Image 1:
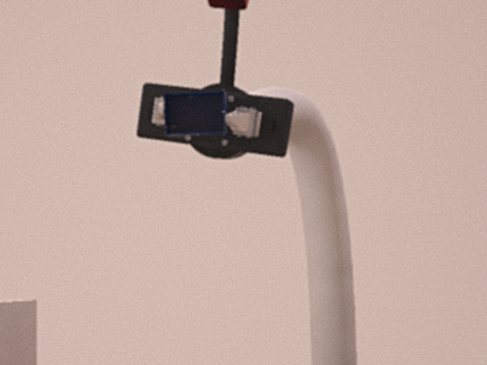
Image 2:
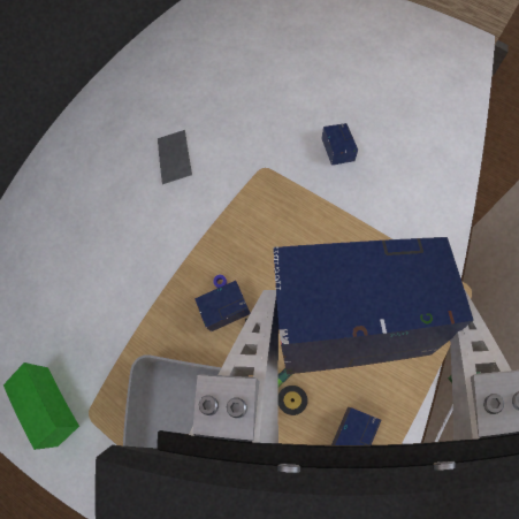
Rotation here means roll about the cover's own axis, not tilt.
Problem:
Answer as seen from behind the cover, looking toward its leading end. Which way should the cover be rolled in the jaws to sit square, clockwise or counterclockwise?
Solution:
counterclockwise

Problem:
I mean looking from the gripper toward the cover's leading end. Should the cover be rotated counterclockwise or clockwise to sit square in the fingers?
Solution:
counterclockwise

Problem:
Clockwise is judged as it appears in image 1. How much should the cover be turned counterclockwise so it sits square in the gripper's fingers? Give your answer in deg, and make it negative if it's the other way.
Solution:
-9.8

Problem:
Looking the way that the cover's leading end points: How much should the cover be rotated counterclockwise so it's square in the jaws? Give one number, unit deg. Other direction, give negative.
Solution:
9.8

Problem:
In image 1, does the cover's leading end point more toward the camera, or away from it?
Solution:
toward
